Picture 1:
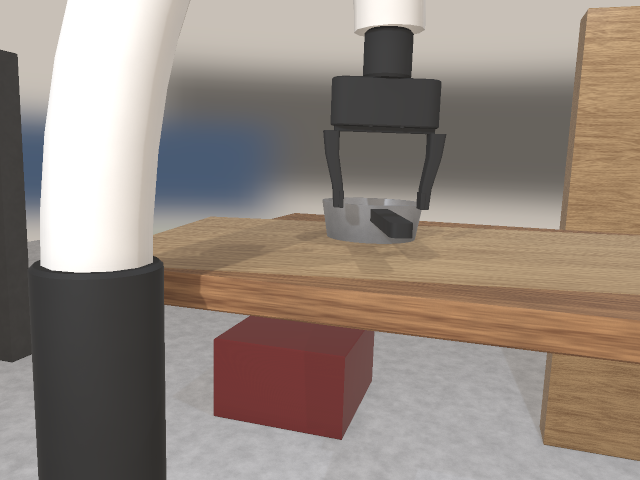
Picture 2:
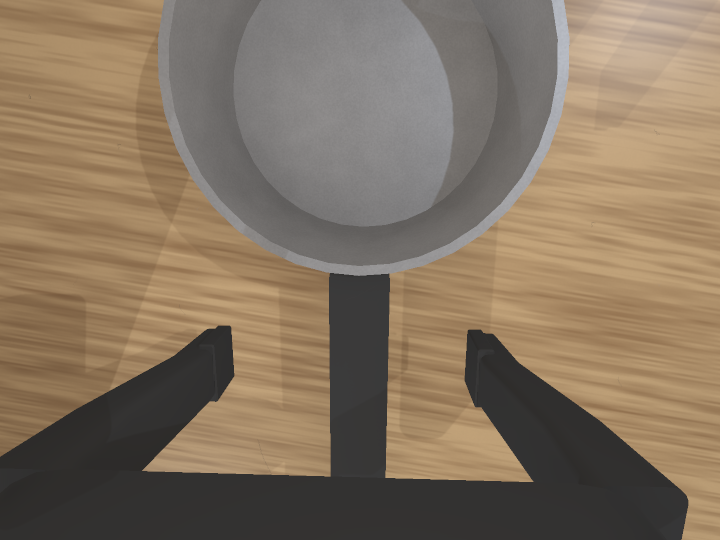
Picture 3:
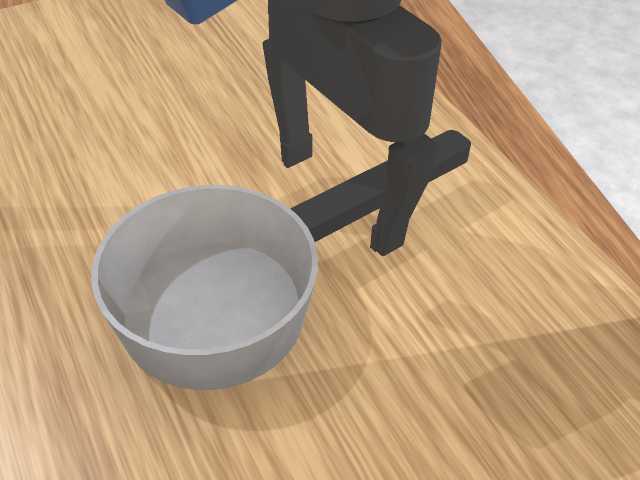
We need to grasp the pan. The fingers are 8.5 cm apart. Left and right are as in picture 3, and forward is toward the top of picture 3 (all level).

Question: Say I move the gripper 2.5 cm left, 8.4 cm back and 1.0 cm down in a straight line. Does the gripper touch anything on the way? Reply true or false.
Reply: true
